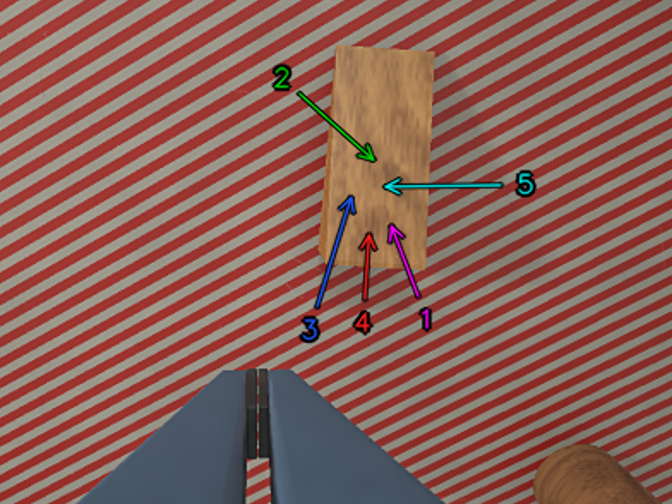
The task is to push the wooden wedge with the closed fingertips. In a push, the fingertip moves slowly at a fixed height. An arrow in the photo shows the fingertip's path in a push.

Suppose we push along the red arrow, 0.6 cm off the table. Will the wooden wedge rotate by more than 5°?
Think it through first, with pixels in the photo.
The push goes from (364, 299) to (369, 235).
In the photo, it goes mostly up.
The center of mass is at (374, 185).
The push's line passes through the center of mass.
Pushing up, through the center of mass, slides it with almost no turn.
Answer: No.
